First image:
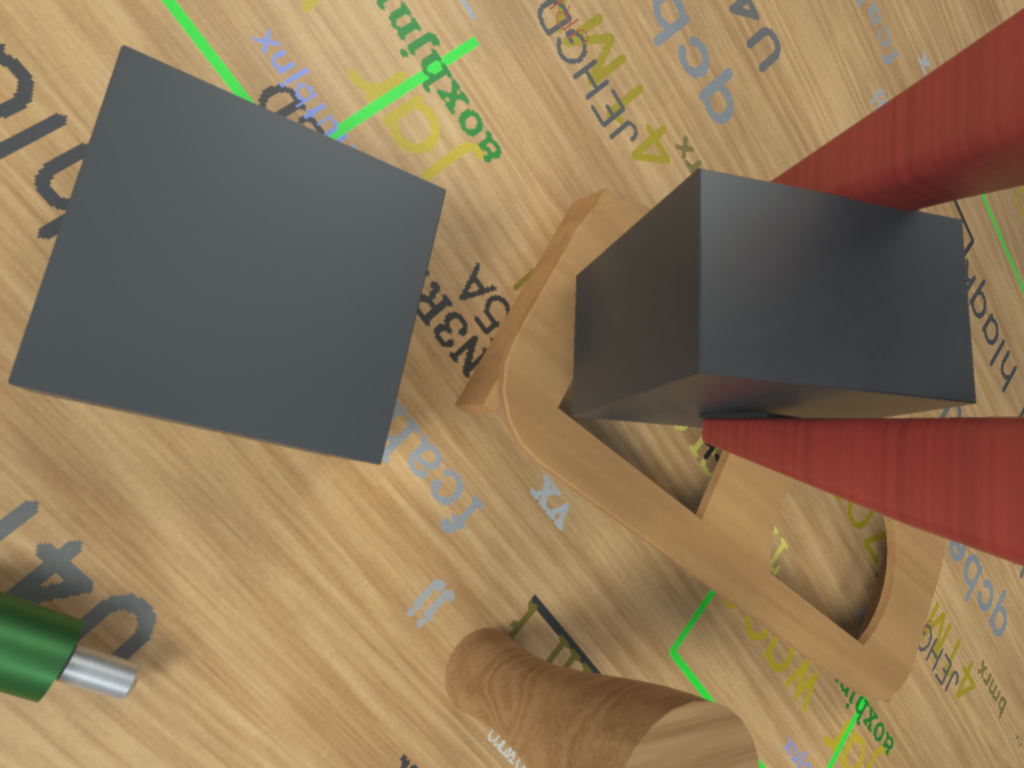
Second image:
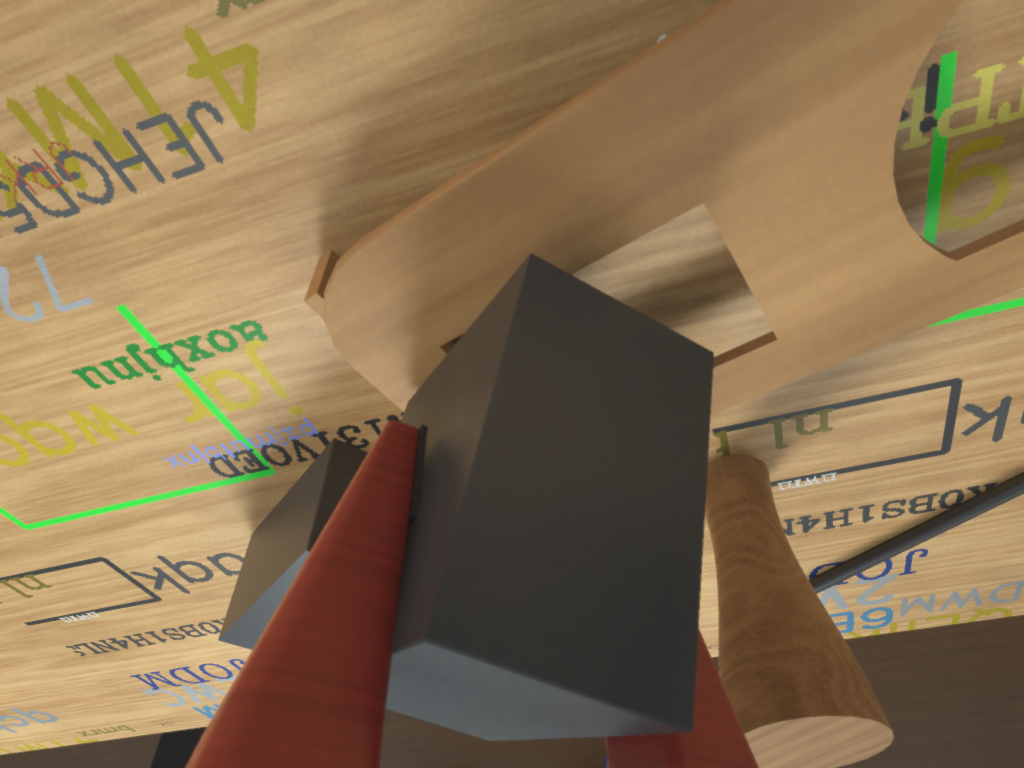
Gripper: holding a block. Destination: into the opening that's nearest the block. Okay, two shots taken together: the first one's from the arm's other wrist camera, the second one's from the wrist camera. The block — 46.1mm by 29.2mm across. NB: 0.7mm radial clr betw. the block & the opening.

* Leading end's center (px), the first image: (676, 356)
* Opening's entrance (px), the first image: (662, 408)
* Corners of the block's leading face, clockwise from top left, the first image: (575, 276), (770, 303), (773, 434), (571, 416)
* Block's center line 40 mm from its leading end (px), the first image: (804, 304)
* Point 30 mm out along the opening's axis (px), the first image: (774, 406)
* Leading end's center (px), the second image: (541, 379)
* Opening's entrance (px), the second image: (607, 343)
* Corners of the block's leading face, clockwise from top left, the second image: (531, 251), (714, 351), (548, 463), (408, 400)
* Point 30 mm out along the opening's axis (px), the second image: (629, 487)
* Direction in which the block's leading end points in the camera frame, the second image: [0.21, -0.80, 0.56]
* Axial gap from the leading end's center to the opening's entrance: 9.0 mm
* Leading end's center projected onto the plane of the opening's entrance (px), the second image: (539, 341)
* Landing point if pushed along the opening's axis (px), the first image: (647, 360)
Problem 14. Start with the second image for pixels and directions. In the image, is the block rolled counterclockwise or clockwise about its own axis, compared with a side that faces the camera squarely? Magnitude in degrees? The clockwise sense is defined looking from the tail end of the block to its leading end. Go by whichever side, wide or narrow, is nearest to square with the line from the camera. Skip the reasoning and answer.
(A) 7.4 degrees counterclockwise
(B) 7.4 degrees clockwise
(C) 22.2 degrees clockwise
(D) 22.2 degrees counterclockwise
C
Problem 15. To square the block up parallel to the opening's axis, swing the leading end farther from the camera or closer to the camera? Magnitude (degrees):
Farther, 9.5 degrees
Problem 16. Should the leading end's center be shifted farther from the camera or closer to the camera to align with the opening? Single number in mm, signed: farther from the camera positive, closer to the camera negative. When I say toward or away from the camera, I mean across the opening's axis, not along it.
1.9
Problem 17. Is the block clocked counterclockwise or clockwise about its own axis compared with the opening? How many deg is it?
Counterclockwise, 26.9 degrees
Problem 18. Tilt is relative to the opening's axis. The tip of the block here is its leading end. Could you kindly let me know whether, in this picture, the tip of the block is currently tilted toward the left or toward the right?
The tip is tilted toward the right.
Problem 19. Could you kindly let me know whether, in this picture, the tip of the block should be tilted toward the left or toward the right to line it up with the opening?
The tip should be tilted toward the left.
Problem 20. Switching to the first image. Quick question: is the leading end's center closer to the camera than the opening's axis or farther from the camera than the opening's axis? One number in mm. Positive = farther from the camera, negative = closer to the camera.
-3.4
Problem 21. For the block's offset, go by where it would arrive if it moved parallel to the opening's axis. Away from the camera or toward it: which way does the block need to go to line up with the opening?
away
